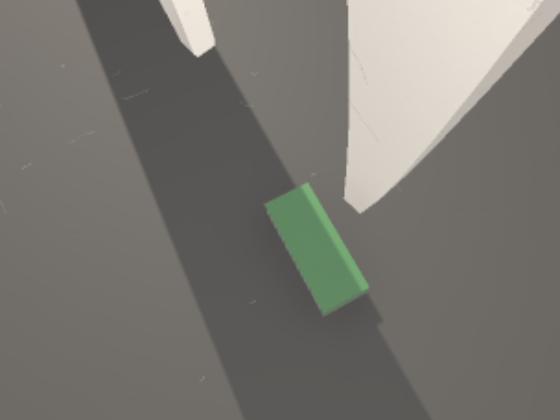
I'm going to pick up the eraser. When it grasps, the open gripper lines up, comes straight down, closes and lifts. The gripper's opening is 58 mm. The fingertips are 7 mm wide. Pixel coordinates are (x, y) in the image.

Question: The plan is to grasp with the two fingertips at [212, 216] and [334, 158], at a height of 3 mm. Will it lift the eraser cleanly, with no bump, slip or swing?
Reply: No
